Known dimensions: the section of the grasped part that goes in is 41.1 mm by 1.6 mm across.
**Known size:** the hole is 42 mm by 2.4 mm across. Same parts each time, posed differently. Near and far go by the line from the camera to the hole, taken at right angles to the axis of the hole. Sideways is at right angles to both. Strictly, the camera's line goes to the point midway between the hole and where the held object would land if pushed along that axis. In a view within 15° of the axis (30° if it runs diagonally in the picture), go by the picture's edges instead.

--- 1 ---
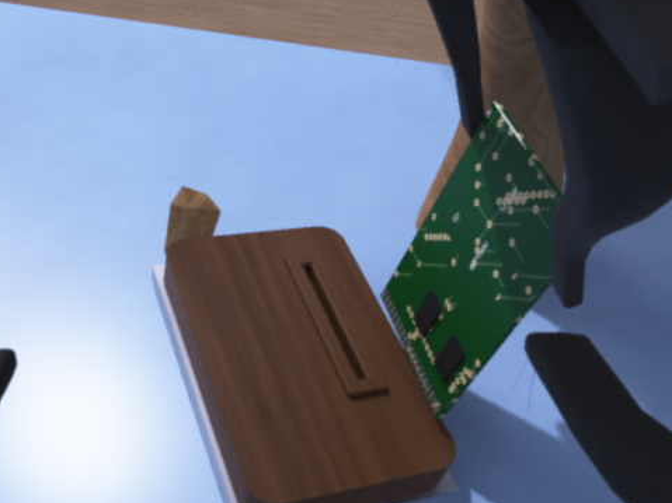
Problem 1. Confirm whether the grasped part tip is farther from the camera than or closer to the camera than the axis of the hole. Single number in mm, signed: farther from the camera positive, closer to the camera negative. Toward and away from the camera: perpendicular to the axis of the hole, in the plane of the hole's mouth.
-4.4
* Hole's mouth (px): (334, 317)

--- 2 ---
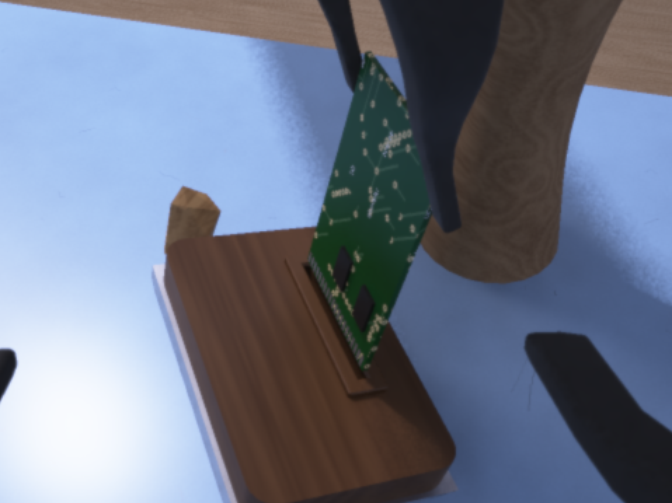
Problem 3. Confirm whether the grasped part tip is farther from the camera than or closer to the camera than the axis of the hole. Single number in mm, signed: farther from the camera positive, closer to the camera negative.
0.0
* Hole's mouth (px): (334, 317)

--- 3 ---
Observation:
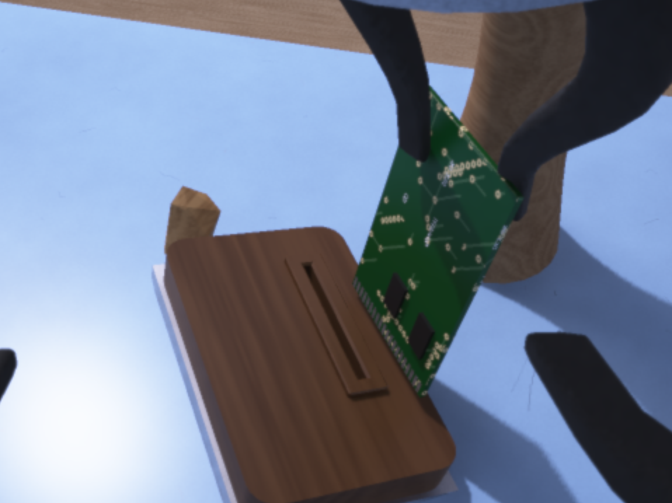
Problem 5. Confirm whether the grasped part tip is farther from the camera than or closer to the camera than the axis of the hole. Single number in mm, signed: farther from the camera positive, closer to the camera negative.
-1.4
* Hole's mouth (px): (334, 317)

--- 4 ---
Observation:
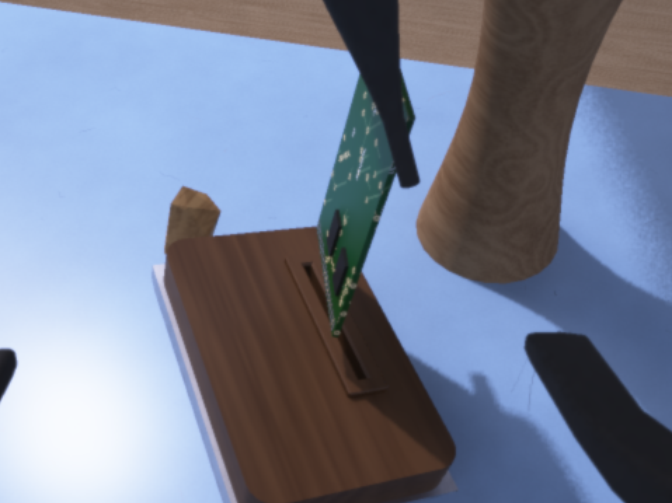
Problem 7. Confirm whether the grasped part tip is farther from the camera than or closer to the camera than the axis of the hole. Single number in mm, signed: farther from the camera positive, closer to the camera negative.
4.1
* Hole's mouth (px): (334, 317)

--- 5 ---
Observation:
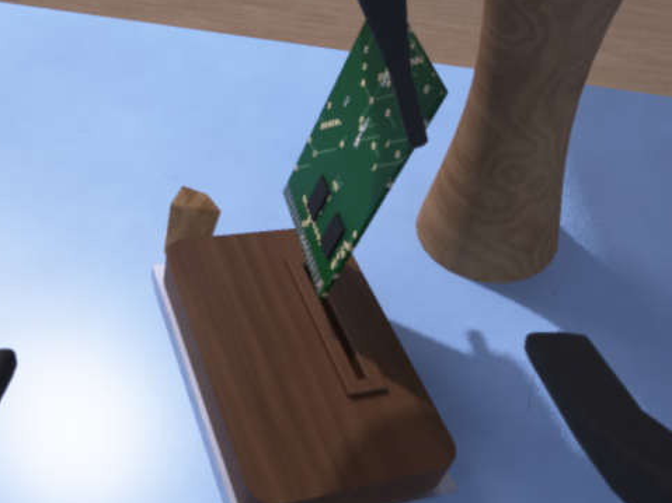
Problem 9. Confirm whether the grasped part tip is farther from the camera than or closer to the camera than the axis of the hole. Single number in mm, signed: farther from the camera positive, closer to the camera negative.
14.9
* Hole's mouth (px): (334, 317)

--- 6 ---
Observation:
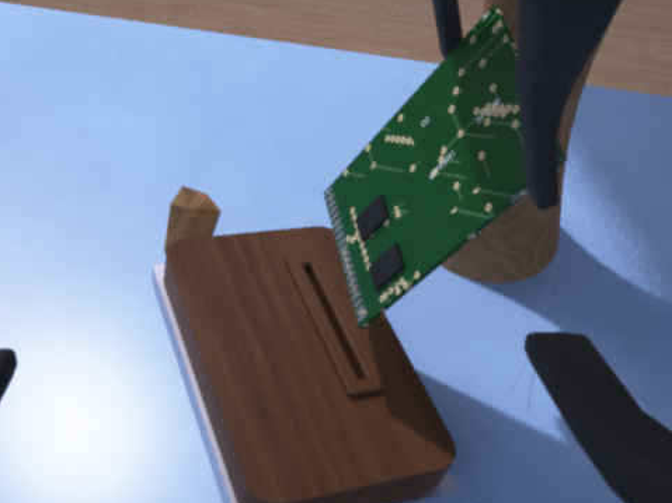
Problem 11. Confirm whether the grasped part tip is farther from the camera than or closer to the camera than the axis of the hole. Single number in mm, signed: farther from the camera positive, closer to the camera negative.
0.8
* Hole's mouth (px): (334, 317)

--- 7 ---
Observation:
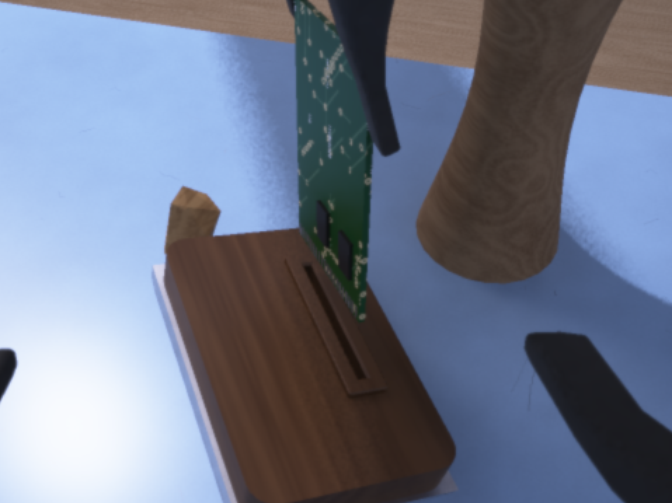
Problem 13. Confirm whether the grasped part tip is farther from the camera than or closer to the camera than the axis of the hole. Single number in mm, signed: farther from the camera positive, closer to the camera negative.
1.6
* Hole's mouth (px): (334, 317)

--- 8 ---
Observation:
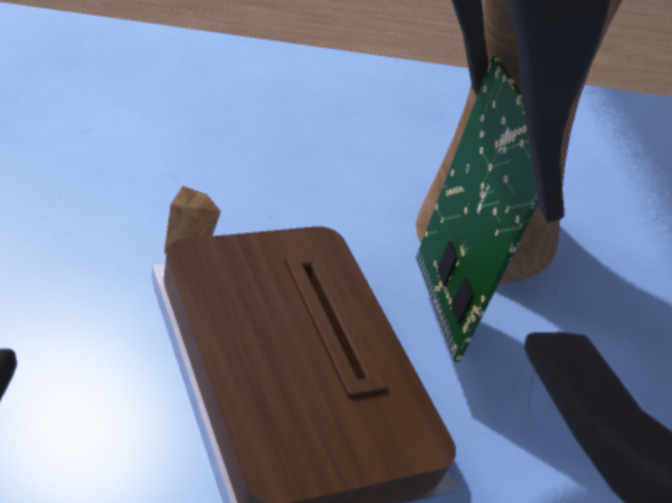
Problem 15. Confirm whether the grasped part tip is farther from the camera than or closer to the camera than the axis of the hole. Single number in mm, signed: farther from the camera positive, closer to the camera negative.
16.8
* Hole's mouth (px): (334, 317)
